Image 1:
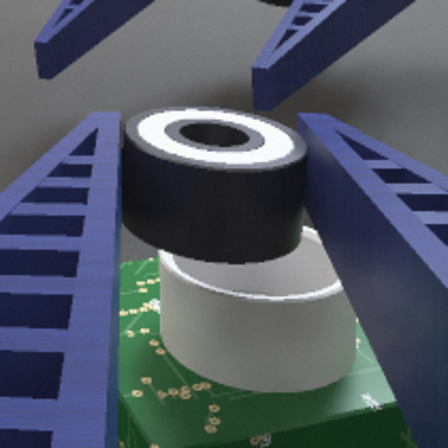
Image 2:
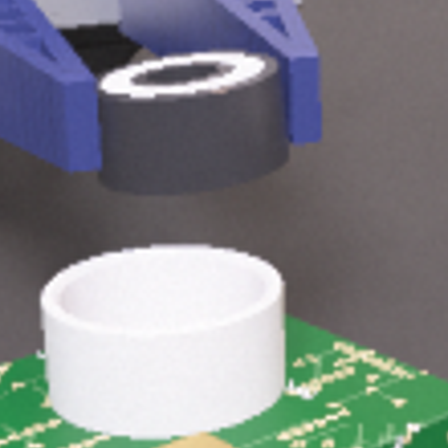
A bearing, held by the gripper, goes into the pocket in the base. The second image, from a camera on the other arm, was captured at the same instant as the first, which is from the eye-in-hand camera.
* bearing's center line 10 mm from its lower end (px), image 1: (212, 157)
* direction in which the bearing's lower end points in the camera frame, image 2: [0.11, 0.96, 0.26]
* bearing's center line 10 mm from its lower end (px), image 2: (185, 98)
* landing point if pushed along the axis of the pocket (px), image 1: (209, 293)
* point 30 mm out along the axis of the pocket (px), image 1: (253, 80)
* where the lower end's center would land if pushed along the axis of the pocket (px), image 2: (198, 243)
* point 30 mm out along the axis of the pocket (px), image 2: (149, 70)
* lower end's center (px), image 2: (194, 165)
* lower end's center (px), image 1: (208, 219)
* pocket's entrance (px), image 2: (162, 285)
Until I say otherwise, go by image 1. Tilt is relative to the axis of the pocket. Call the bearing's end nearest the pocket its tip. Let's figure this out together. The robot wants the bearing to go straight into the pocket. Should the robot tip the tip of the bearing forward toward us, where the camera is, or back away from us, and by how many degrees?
Forward toward us, 2 degrees.
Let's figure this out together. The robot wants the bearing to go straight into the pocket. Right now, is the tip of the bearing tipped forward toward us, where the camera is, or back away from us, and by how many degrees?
Back away from us, 2 degrees.
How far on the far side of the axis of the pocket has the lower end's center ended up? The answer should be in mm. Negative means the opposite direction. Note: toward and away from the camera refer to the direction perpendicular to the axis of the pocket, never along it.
-15.6
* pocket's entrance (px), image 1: (254, 253)
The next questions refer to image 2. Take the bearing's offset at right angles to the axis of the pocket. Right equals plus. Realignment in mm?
-5.3 mm
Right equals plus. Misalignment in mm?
5.3 mm
